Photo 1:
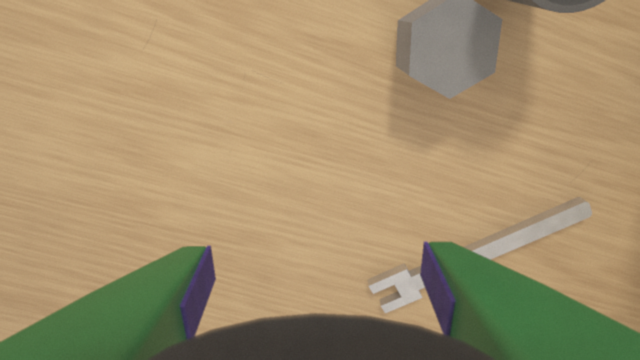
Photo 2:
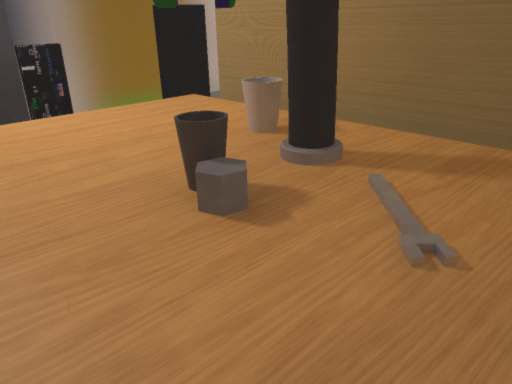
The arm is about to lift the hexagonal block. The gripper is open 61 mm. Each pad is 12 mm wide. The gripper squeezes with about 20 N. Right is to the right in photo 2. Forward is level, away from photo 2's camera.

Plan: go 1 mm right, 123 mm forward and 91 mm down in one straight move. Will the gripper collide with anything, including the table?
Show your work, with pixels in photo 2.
Path of the gripper's tip: [198, 7] to [220, 103]
Height above the table: 196 mm to 105 mm
Nothing is in the way.
Answer: No.
